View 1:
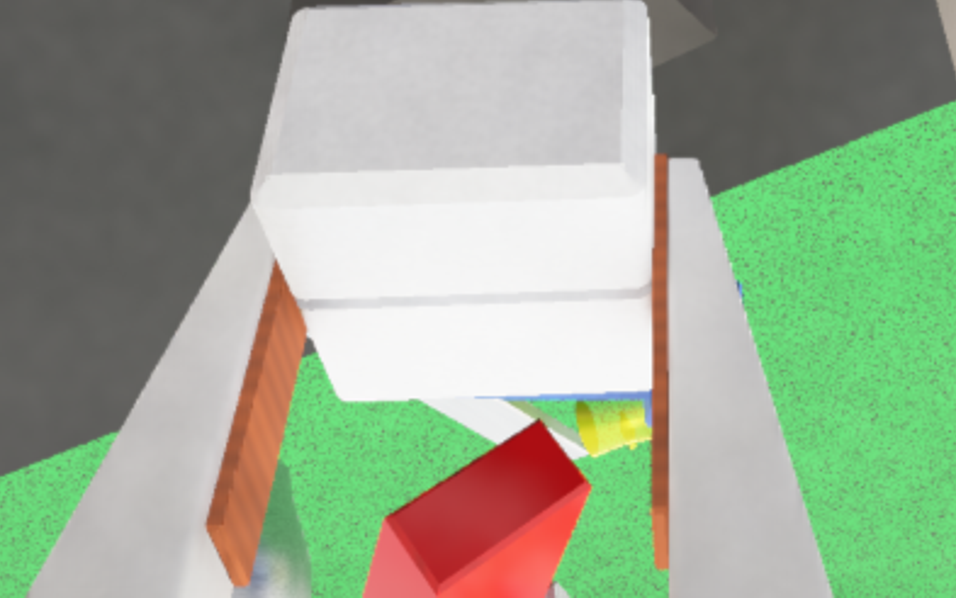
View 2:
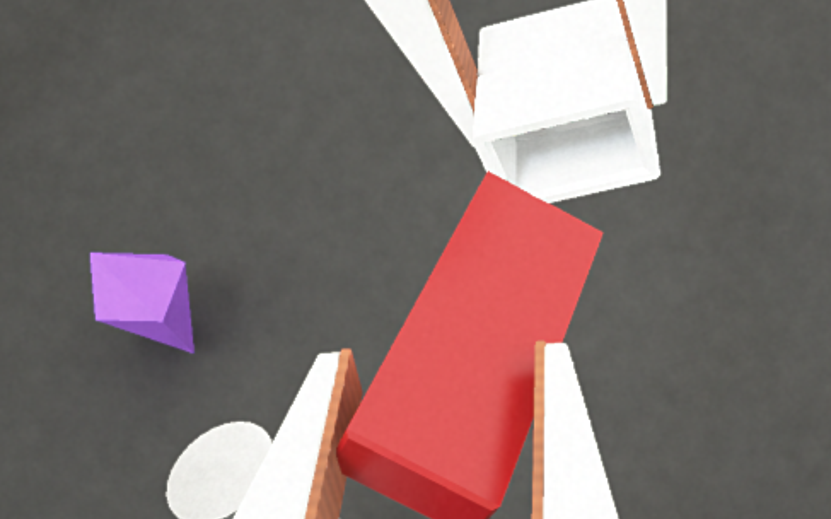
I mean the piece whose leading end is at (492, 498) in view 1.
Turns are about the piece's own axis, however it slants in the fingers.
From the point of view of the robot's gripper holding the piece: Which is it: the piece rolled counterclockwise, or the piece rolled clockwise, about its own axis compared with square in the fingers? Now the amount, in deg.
Clockwise, 27 degrees

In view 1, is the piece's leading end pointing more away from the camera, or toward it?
Toward

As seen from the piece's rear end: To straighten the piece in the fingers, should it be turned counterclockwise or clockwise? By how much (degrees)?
Counterclockwise, 27 degrees
